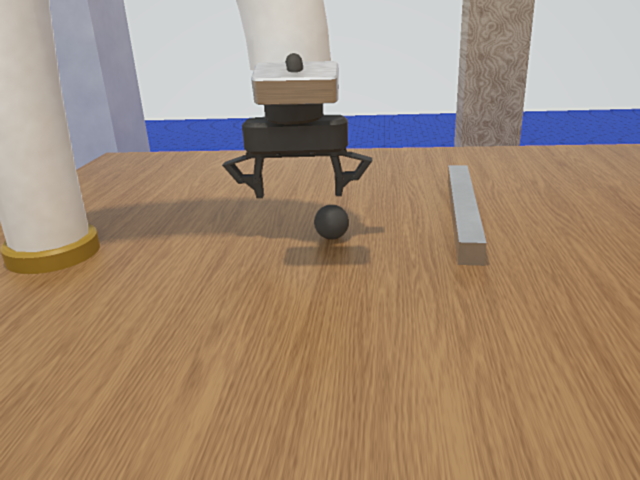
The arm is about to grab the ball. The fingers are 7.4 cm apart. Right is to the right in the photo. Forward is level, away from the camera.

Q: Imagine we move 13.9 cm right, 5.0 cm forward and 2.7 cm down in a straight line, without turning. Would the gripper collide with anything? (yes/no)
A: yes
